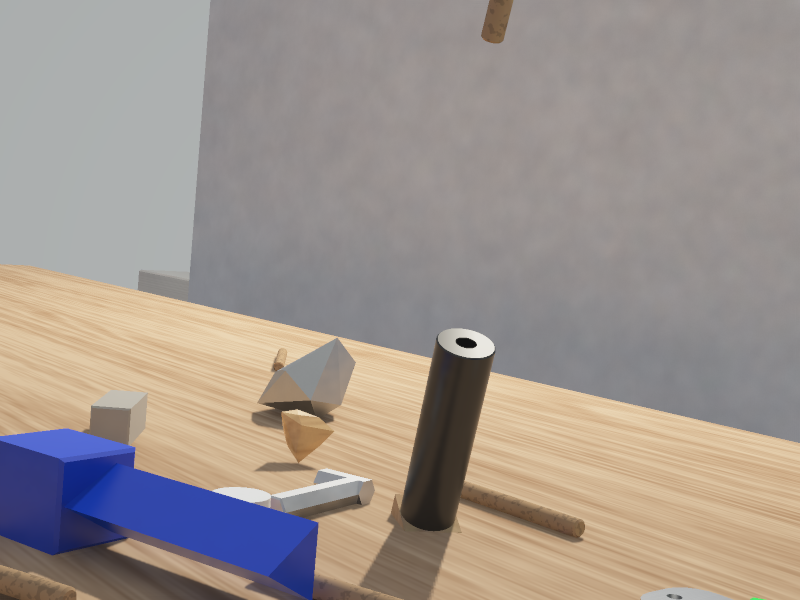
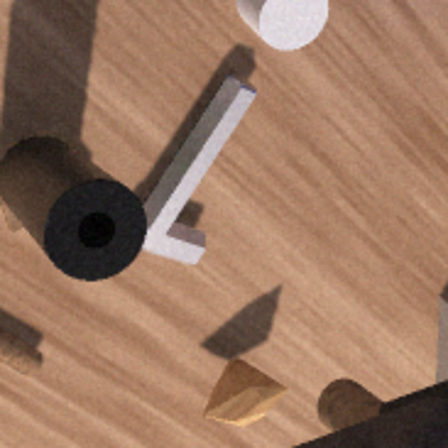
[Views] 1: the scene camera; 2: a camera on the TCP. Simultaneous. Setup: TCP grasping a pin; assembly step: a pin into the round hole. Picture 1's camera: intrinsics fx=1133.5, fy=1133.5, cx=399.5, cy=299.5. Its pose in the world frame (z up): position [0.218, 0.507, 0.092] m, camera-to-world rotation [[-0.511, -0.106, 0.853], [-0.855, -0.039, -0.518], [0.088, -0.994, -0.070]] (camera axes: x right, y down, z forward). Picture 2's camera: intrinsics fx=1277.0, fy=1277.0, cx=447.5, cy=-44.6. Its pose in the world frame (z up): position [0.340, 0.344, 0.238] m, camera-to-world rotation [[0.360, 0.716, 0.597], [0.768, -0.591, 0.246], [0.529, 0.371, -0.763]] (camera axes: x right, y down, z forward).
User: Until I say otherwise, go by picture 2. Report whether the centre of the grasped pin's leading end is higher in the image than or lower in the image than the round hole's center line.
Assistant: Lower
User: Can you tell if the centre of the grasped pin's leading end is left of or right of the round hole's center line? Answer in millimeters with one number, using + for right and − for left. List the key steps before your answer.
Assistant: Tip at (339,403), round hole at (96,230)
Gap along the axis ≈ 83.8 mm
Pushed straight in, it lands at (159,252)
Its miss has a component of 63.1 px right
Scale that way ≈ 5.94 px/mm
Offset = 63.1 / 5.94 = 10.6 mm
So: 10.6
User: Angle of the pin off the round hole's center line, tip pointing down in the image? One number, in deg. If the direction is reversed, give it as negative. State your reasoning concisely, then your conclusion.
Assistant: Tip at (339,403)
10 mm back along its center line: (371,428)
If it were straight, that would be at (374,432)
The difference has a component of 4.5 px up in the image
At about 9.43 px/mm, that's 4.5 / 9.43 = 0.5 mm
Its tail end leans asin(0.5 / 10) = 3° that way, so its tip points down in the image
So: 3
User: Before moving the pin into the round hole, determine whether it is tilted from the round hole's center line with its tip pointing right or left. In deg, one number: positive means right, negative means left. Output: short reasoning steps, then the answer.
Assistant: Tip at (339,403)
10 mm back along its center line: (371,428)
If it were straight, that would be at (374,432)
The difference has a component of 3.4 px left
At about 8.81 px/mm, that's 3.4 / 8.81 = 0.4 mm
Its tail end leans asin(0.4 / 10) = 2° that way, so its tip points right
So: 2
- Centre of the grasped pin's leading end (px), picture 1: (491,40)
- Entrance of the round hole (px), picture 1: (466,342)
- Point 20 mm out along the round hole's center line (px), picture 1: (480,280)
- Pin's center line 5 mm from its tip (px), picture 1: (496,21)
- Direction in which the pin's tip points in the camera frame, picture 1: [-0.20, 0.85, 0.50]
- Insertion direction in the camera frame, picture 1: [-0.17, 0.88, 0.45]
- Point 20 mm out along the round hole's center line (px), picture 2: (122,254)
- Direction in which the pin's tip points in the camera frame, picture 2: [-0.41, 0.05, 0.91]
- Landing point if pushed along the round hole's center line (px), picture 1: (432,326)
